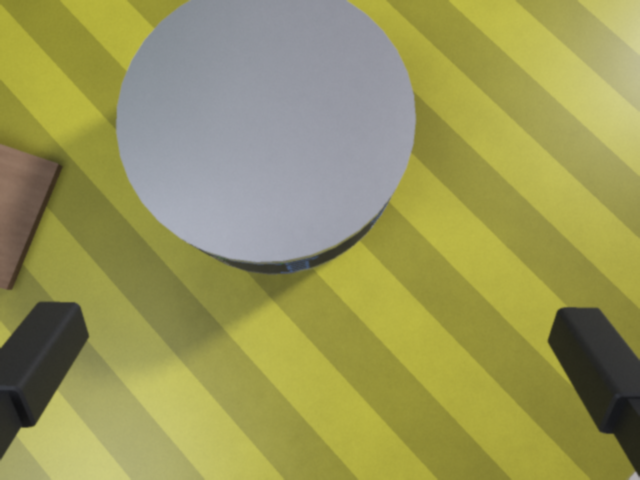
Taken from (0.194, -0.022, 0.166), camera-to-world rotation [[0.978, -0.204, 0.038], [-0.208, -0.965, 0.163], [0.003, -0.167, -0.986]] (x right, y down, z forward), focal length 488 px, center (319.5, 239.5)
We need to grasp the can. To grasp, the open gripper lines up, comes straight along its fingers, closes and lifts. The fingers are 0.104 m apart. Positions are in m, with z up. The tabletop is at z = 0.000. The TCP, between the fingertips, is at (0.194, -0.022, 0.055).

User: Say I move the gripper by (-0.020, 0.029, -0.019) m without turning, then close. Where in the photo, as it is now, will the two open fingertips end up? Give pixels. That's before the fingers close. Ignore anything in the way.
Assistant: (29, 230) and (415, 234)

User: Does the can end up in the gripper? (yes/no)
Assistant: no
